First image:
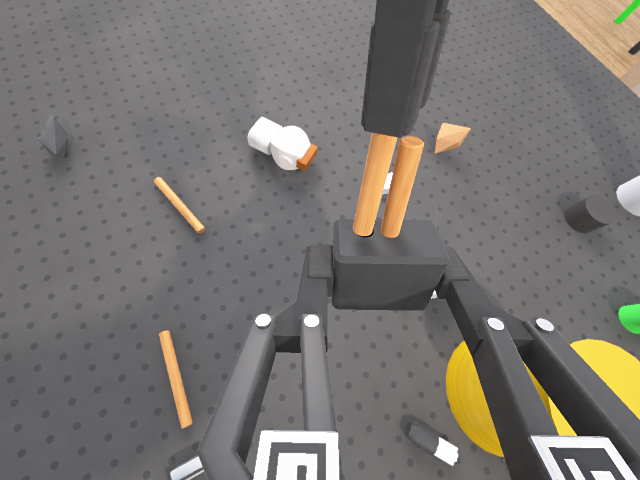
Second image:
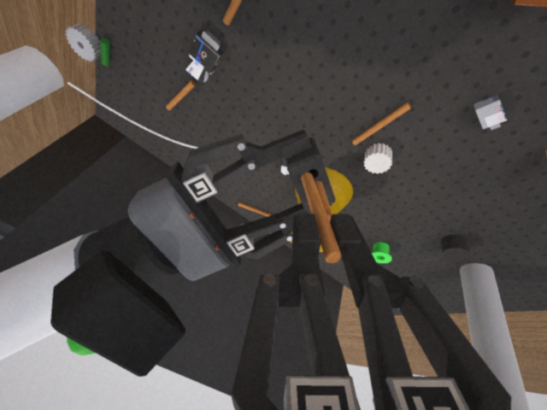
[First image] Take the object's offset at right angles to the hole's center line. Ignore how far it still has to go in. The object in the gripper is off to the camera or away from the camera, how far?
To the camera, 4.6 mm.
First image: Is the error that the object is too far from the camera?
No
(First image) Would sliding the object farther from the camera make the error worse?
No
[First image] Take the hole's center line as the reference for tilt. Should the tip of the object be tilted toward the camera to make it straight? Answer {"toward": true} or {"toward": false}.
{"toward": false}
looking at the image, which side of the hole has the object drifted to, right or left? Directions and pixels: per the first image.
left
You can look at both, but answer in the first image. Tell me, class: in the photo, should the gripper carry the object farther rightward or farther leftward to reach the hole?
It should carry it farther rightward.
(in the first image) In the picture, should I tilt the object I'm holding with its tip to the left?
No
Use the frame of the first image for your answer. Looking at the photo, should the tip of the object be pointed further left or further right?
It should be pointed further right.
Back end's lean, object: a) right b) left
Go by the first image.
a
